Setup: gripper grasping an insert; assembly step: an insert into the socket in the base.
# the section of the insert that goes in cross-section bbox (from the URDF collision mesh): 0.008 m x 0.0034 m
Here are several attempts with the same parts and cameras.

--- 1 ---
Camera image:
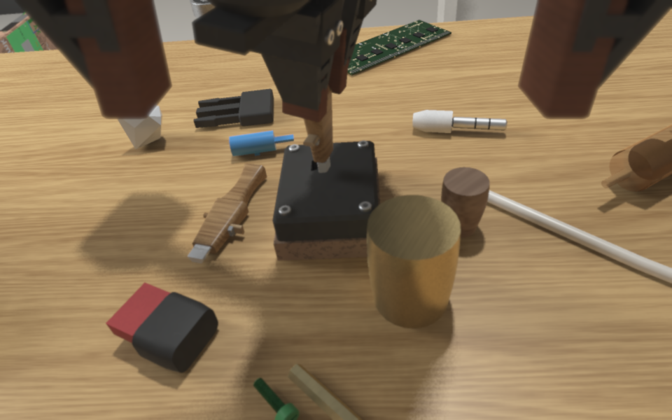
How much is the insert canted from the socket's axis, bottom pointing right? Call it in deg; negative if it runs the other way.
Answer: 0
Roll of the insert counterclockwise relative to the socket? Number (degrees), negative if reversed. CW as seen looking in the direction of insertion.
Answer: -19
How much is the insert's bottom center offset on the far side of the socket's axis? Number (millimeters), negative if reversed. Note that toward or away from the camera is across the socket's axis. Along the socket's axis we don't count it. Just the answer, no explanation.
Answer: -8
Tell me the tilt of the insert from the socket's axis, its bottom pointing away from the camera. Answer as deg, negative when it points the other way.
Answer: 0
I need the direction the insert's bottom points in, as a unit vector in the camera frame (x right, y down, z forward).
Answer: [0.08, 0.73, 0.68]

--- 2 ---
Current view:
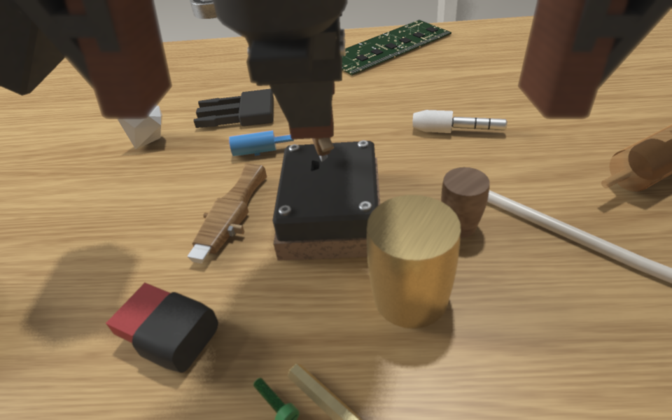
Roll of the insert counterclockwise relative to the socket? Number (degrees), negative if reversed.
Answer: 19
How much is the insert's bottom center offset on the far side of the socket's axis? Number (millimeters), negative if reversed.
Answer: 2
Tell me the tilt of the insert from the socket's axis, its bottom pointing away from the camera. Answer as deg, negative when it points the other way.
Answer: 21
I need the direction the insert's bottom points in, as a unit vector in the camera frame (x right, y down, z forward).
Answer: [0.04, 0.44, 0.89]

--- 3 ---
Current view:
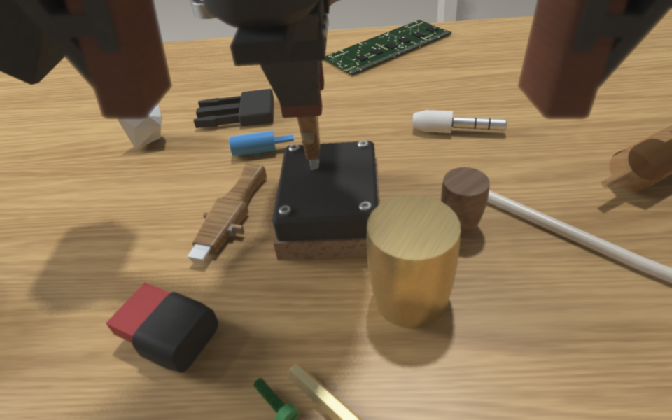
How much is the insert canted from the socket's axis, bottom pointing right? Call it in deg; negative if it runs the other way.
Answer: 0
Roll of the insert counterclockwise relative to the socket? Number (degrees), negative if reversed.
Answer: 0
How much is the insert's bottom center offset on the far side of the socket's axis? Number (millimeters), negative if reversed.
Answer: 0
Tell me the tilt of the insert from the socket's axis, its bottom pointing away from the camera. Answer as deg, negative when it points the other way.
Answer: 0
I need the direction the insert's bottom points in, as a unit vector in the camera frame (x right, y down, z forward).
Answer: [0.08, 0.73, 0.68]

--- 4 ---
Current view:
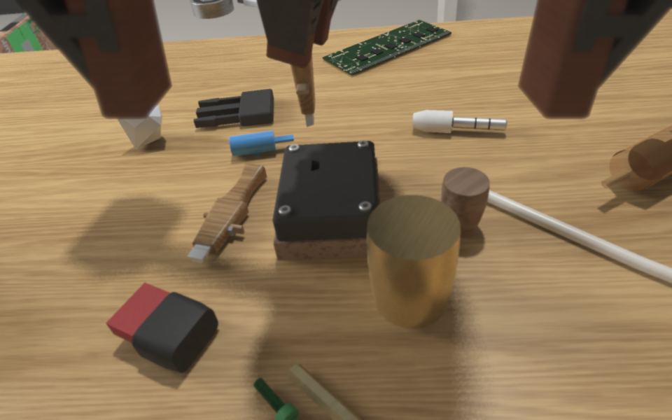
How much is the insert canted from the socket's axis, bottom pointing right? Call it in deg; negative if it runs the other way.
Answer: 0
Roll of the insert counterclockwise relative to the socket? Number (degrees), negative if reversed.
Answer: 1
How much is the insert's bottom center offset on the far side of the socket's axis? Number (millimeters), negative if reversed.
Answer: 7
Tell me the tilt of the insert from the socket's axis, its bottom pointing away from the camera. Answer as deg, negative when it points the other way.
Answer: 0
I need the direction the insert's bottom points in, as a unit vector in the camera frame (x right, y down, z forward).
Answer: [0.08, 0.73, 0.68]

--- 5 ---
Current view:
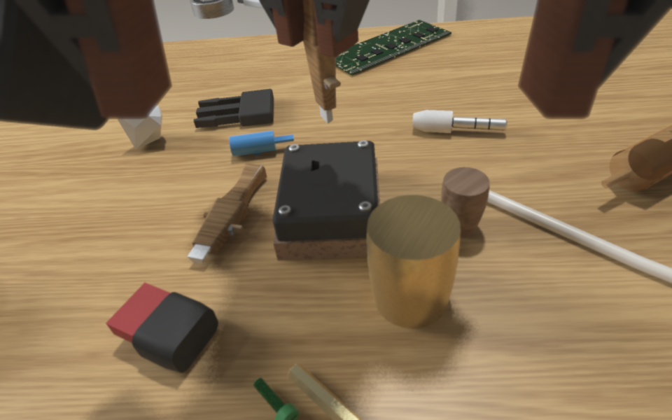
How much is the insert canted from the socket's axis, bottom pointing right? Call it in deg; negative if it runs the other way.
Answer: 0
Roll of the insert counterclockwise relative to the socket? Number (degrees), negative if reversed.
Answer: 26
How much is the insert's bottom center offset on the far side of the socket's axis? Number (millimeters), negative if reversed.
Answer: 3
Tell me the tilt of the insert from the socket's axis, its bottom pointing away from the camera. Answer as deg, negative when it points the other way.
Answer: 0
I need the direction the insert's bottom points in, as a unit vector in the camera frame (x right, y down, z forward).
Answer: [0.08, 0.73, 0.68]
